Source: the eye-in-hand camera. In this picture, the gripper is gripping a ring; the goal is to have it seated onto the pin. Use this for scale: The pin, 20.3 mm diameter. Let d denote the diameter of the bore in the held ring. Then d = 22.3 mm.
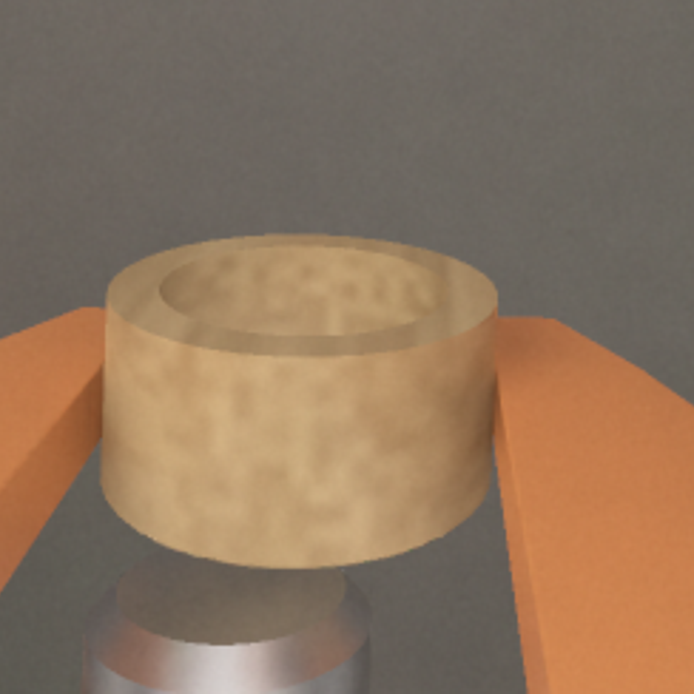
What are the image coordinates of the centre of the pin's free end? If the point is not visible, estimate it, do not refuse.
(232, 584)

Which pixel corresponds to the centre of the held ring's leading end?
(298, 462)

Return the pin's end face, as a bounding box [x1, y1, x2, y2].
[116, 535, 345, 645]

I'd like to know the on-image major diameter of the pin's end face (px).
229 px

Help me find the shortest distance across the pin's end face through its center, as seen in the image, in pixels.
108 px

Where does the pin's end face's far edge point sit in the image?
(237, 535)

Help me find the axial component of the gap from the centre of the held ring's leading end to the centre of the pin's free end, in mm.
6 mm

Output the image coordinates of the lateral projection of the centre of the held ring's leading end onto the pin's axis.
(237, 492)

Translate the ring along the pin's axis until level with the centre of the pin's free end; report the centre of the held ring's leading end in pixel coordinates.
(295, 548)

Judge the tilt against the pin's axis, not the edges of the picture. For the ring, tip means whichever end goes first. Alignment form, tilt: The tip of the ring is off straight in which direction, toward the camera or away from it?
The tip is off straight by 5.8° away from the camera.

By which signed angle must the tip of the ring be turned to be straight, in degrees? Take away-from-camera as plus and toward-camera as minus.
-5.8°

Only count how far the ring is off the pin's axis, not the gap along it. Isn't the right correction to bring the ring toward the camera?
Yes

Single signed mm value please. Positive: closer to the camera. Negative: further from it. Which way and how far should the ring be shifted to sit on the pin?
6
